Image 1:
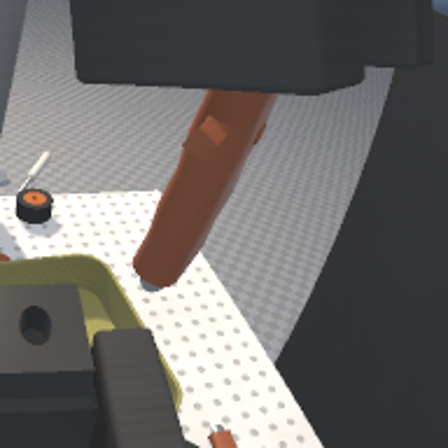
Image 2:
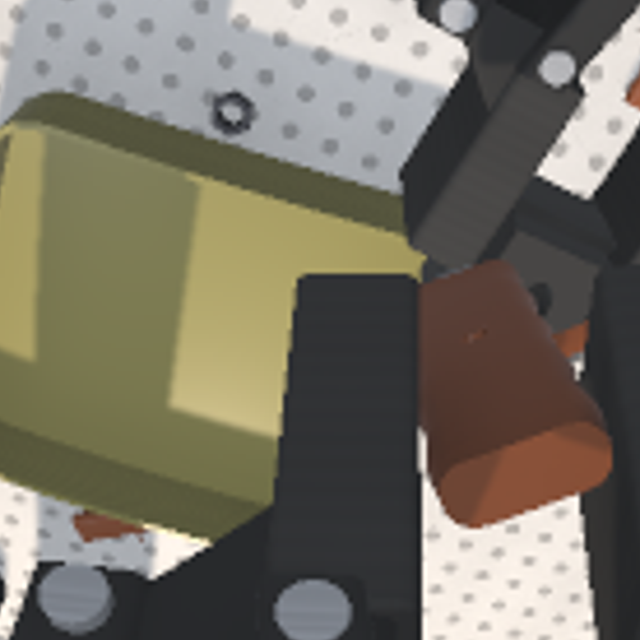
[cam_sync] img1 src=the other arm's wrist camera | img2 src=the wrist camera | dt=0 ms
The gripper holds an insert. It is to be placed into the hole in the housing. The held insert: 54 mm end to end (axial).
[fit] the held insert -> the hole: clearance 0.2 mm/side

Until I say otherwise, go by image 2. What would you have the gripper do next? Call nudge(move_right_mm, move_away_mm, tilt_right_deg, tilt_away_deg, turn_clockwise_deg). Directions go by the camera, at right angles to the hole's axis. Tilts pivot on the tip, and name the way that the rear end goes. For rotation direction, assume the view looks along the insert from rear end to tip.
nudge(8.5, 14.9, -3, 13, -42)
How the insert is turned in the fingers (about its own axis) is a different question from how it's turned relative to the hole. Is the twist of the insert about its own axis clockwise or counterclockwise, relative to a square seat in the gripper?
counterclockwise
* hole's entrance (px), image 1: (35, 325)
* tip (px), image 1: (157, 275)
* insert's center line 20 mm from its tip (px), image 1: (209, 171)
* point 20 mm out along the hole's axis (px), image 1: (42, 225)
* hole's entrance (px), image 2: (529, 308)
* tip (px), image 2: (456, 285)
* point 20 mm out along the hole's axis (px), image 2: (555, 388)
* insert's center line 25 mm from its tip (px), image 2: (481, 353)
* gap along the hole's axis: 14 mm
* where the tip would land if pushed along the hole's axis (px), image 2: (446, 234)
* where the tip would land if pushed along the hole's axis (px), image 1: (140, 342)
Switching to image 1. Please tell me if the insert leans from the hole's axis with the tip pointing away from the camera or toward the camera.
away
